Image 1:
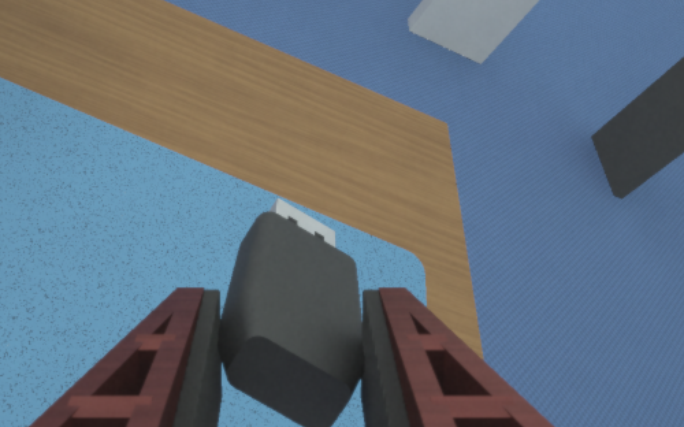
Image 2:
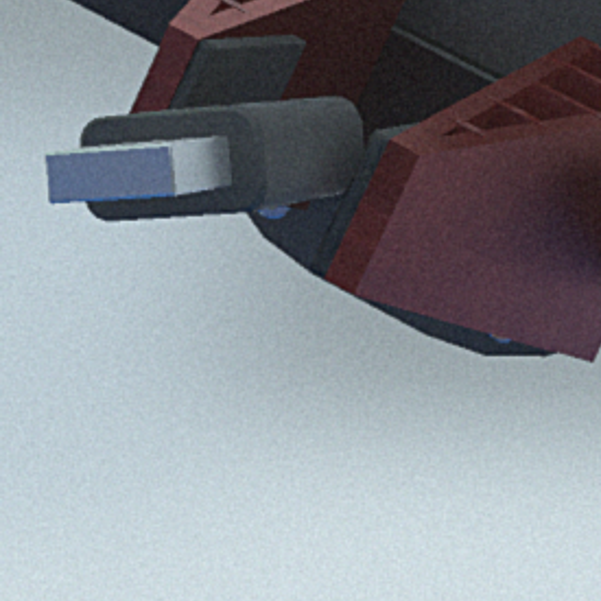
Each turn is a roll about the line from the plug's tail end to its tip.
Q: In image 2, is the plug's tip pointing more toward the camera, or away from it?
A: Toward
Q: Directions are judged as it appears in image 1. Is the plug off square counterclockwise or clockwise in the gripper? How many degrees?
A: 31.0 deg clockwise
